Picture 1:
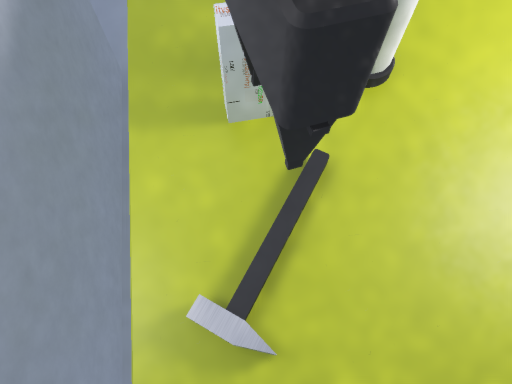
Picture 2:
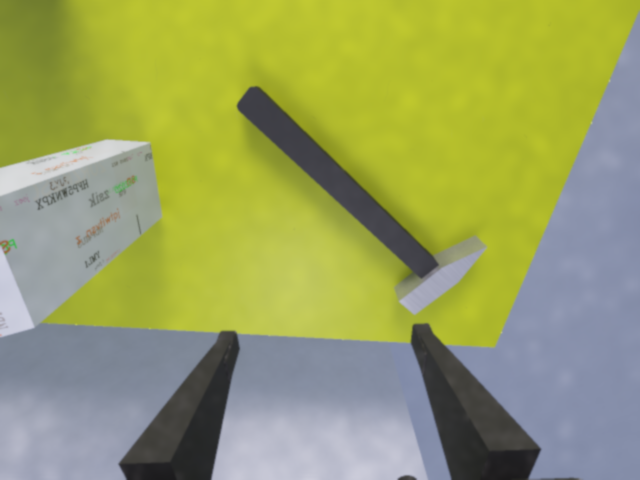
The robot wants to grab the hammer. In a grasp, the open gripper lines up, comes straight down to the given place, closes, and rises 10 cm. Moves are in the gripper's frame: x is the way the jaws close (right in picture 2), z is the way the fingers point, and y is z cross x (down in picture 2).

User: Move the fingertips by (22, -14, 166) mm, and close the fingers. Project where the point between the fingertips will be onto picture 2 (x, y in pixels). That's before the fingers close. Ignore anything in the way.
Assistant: (345, 187)

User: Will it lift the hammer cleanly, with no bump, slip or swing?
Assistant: No.

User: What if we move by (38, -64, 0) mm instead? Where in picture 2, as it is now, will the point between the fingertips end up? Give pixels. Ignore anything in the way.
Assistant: (432, 186)

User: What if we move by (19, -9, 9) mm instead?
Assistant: (368, 305)

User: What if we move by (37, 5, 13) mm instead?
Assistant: (403, 322)

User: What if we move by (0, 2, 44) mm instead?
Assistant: (322, 283)
